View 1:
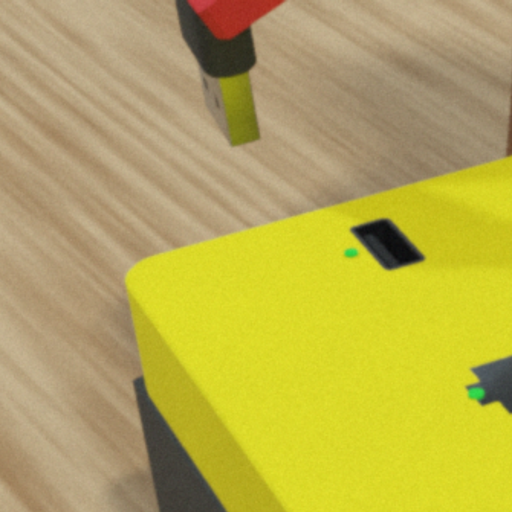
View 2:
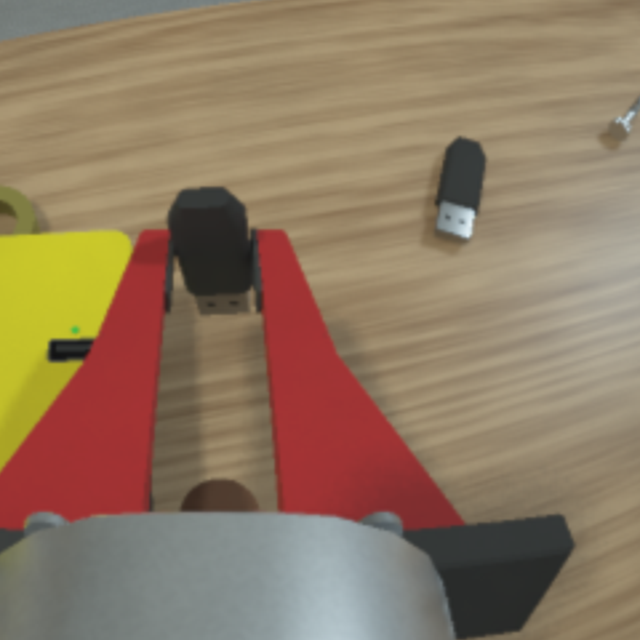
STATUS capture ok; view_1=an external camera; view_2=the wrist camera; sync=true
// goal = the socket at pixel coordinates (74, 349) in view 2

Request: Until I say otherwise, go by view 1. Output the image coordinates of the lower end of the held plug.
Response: (233, 123)

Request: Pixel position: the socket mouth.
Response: (387, 243)

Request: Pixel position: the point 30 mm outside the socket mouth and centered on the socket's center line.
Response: (362, 36)

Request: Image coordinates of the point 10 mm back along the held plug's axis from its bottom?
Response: (221, 62)

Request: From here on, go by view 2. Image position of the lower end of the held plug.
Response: (225, 306)

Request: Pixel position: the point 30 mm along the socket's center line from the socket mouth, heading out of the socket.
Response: (48, 293)

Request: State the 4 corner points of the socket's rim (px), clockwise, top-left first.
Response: (50, 341), (100, 339), (99, 358), (49, 359)

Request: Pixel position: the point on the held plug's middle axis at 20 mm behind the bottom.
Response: (215, 262)

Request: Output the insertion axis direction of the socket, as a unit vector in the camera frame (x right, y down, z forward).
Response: [0.01, 0.52, 0.85]

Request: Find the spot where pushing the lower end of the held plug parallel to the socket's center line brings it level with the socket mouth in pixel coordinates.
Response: (224, 313)

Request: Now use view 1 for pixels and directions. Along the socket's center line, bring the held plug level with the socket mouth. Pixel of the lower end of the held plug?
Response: (237, 147)

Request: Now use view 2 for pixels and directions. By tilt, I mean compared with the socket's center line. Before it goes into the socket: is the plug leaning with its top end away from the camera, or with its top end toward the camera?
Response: away

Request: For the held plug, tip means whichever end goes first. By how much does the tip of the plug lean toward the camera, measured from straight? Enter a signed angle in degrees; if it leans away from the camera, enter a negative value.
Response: 4°

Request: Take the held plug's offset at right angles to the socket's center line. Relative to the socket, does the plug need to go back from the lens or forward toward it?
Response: Forward toward the lens, 1.2 mm.

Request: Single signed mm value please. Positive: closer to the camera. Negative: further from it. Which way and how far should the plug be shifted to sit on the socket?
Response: 1.2

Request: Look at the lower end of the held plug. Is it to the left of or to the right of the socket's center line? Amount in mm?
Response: 37.3 mm right

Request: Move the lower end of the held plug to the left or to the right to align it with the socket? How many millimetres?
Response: 37.3 mm left

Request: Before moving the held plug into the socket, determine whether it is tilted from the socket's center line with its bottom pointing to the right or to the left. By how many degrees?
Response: 5 degrees right

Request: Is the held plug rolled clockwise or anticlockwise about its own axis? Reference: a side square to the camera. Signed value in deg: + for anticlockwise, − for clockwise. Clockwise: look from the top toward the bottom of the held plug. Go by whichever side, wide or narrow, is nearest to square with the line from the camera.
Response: -10
